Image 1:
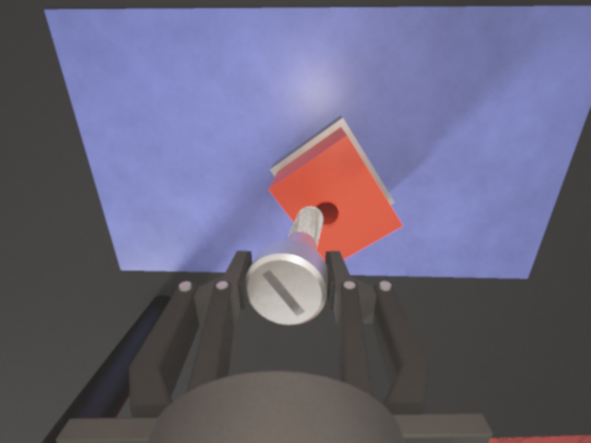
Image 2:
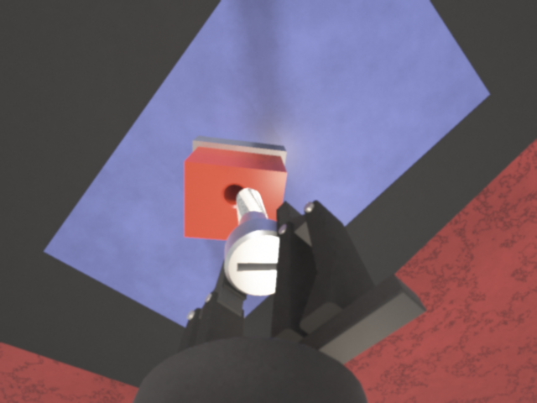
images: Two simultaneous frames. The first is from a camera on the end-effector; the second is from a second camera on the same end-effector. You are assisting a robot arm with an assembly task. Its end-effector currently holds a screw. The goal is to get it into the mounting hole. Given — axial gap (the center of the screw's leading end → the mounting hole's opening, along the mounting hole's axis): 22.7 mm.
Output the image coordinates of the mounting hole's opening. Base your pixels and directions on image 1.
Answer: (326, 214)

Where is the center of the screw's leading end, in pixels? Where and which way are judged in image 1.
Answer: (310, 218)

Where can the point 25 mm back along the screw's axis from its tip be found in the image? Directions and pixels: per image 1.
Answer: (306, 230)

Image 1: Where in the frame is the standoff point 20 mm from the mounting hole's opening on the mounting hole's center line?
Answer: (327, 224)

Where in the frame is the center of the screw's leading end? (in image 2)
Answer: (248, 199)

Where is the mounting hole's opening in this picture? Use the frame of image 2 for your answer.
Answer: (234, 195)

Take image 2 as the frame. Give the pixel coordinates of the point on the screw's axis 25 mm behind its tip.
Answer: (250, 210)

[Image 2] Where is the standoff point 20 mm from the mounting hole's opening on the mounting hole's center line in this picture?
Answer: (233, 204)

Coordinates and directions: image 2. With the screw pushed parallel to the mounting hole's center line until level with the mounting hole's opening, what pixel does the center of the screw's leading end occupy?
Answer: (248, 189)

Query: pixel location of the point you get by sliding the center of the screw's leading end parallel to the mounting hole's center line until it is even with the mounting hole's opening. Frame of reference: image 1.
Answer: (311, 207)

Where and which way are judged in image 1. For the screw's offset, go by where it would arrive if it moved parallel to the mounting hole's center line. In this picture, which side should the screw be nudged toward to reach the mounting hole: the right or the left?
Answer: It should be nudged toward the right.

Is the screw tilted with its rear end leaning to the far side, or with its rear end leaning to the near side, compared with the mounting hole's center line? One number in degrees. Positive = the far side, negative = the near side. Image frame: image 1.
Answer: -3

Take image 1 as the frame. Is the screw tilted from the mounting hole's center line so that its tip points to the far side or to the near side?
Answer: Far side

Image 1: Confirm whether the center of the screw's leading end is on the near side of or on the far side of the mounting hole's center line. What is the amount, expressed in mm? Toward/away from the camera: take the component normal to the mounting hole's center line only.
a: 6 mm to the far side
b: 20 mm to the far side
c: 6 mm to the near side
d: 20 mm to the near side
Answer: c

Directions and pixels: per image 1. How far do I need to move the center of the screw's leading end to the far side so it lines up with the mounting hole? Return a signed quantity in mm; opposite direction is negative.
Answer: +6

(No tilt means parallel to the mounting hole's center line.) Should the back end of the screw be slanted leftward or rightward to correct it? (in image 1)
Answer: It should be slanted rightward.

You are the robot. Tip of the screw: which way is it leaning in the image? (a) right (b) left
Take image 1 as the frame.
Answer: a

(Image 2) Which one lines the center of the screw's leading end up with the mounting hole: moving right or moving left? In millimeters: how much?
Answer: 12 mm left

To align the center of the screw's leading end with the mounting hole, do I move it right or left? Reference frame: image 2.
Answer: Left

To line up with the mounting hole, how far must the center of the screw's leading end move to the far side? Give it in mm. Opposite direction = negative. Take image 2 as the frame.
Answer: +8
